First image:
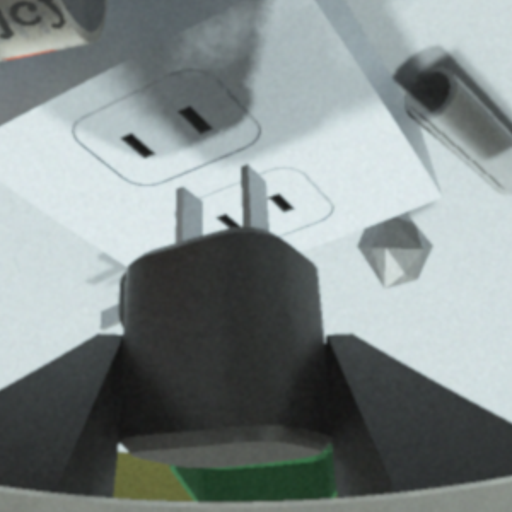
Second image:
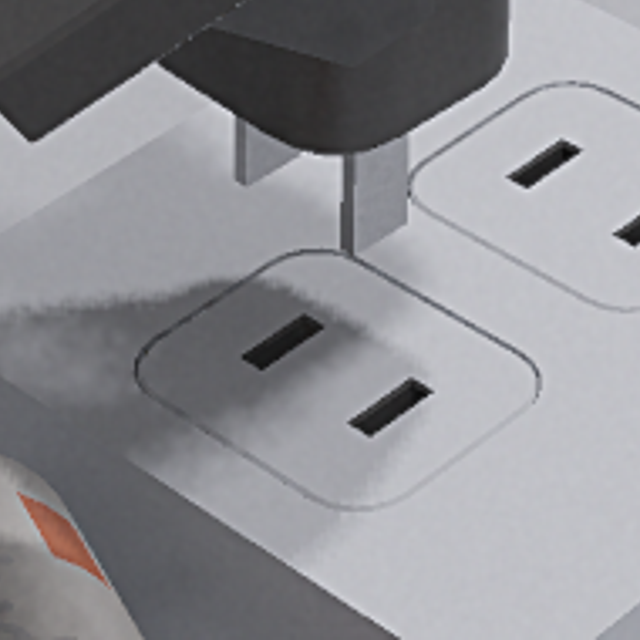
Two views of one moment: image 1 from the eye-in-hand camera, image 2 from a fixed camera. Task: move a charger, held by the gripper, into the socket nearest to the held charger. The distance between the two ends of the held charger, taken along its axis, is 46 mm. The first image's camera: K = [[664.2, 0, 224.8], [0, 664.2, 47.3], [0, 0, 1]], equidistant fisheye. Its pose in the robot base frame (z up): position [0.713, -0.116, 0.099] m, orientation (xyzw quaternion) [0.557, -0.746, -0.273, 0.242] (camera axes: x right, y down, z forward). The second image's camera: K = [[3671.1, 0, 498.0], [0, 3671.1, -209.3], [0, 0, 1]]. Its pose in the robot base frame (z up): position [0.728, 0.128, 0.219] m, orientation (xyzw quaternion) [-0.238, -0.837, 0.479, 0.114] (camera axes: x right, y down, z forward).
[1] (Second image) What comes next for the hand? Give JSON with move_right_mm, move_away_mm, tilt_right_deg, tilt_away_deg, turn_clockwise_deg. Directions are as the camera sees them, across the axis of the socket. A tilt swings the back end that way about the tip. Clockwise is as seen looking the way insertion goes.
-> {"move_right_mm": 0.3, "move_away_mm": -9.4, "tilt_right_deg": -4, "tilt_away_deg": 1, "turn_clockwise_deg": 0}
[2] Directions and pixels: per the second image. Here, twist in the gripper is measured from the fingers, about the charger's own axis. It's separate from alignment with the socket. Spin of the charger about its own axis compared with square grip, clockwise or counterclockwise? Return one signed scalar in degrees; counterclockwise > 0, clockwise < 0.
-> 31
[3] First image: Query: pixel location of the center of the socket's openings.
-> (166, 133)
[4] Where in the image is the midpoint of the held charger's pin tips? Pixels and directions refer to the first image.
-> (220, 183)
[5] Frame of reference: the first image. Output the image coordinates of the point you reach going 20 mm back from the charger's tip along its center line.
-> (223, 291)
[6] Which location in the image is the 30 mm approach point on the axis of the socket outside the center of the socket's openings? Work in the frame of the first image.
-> (166, 283)
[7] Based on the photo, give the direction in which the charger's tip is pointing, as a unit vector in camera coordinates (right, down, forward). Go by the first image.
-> [-0.02, -0.73, 0.69]
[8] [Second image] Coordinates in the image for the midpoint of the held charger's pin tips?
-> (320, 205)
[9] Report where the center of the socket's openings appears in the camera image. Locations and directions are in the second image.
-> (336, 374)
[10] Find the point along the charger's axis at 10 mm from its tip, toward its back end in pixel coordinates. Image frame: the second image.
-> (321, 108)
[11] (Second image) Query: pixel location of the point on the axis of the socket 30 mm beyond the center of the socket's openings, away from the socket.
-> (313, 78)
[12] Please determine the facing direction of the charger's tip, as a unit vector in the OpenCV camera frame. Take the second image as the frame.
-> [-0.04, 0.85, 0.53]
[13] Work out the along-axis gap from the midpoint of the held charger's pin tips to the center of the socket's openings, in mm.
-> 10.4
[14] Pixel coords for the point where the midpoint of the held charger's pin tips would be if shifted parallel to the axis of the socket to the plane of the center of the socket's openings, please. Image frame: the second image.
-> (327, 303)
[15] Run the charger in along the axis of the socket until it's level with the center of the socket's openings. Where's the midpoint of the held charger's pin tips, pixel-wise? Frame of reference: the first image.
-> (217, 136)
